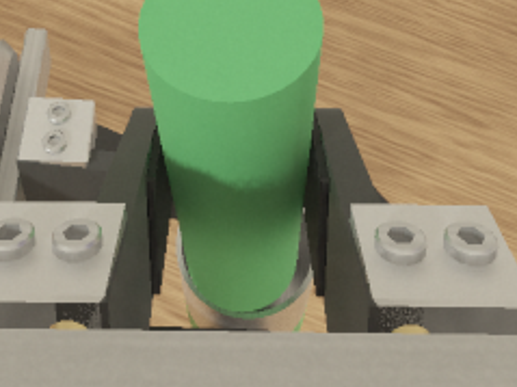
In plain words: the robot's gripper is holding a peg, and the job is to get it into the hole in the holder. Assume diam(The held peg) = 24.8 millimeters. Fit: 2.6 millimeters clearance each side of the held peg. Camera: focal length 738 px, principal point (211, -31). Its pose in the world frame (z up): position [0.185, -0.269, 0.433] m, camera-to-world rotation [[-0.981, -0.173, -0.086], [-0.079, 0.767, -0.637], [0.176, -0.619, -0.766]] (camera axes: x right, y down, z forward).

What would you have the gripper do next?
Shift the peg 2.6 mm away from the camera. Then slide it straight in.

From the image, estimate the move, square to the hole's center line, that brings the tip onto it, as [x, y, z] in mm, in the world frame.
[-1.1, -2.6, 0.2]

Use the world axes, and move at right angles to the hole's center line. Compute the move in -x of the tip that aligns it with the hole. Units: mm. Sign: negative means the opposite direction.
1.1

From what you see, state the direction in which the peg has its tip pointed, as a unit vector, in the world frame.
[-0.22, 0.00, -0.97]

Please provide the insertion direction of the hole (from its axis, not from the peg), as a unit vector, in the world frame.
[-0.20, 0.00, -0.98]

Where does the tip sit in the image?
(241, 253)

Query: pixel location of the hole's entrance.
(247, 242)

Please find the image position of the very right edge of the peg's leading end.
(296, 254)

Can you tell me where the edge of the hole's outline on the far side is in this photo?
(247, 180)

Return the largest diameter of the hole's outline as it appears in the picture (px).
133 px

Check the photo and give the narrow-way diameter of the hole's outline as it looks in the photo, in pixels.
130 px

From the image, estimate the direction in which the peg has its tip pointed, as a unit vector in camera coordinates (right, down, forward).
[0.05, 0.65, 0.76]

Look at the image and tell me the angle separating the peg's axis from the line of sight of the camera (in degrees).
19 degrees

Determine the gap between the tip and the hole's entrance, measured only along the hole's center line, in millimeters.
0.4 mm

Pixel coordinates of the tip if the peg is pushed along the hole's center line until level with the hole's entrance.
(241, 254)

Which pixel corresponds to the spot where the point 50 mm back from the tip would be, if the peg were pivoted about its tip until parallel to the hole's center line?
(242, 153)

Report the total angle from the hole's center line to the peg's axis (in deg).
1 degree
